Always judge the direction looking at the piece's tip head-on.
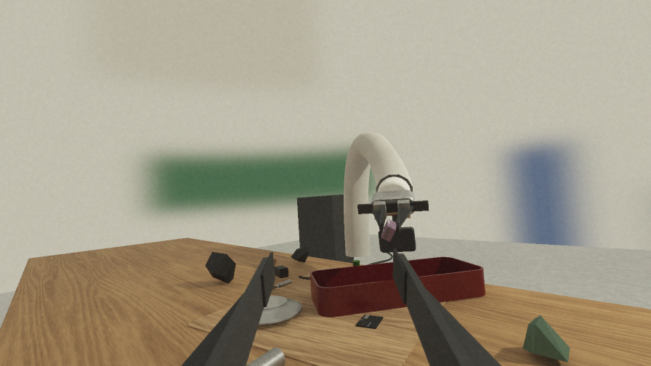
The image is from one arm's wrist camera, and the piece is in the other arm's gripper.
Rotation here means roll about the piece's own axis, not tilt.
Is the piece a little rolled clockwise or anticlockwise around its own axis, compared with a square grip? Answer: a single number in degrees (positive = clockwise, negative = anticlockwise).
29

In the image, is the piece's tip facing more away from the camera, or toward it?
toward
